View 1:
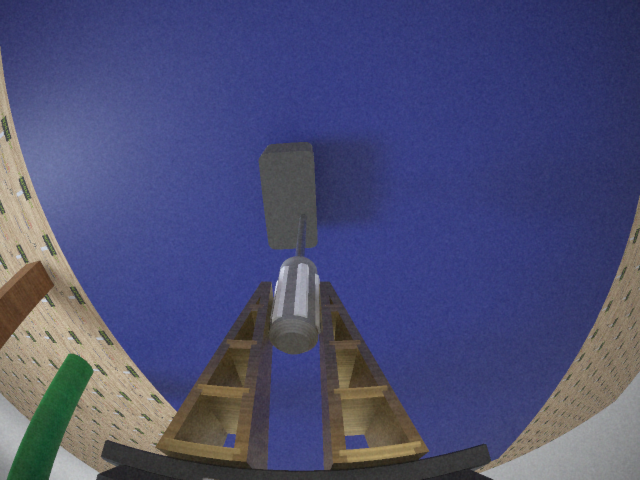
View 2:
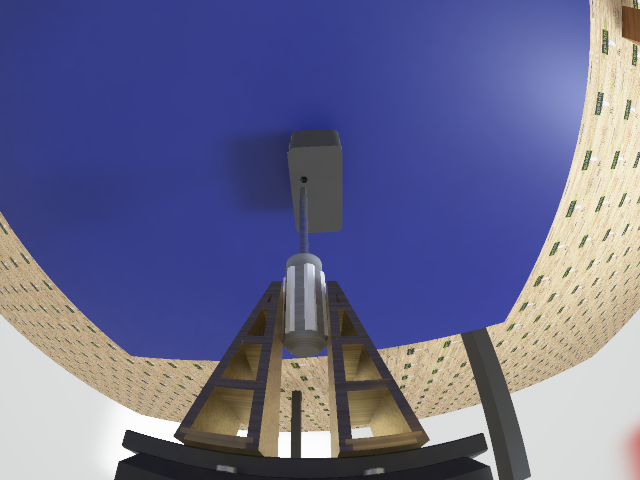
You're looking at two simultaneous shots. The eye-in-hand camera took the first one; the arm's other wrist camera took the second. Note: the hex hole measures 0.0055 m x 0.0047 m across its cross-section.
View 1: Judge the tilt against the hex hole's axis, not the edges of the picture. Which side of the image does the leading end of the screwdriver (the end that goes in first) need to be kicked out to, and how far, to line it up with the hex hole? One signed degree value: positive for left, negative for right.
2°
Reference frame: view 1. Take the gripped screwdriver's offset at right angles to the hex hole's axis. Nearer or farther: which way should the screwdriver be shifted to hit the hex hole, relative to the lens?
Farther
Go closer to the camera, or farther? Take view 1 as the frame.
Farther.
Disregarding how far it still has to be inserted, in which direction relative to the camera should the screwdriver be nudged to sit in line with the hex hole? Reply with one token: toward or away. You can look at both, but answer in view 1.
away
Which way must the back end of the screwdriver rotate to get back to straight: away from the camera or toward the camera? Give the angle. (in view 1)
Away from the camera, 2°
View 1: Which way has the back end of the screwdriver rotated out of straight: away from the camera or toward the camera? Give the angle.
Toward the camera, 2°
